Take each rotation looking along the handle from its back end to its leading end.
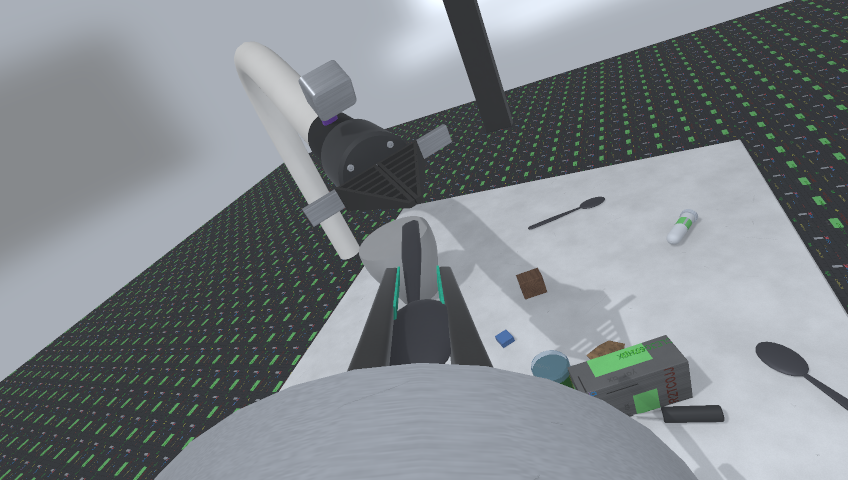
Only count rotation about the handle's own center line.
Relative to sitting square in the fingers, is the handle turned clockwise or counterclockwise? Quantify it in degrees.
22° counterclockwise
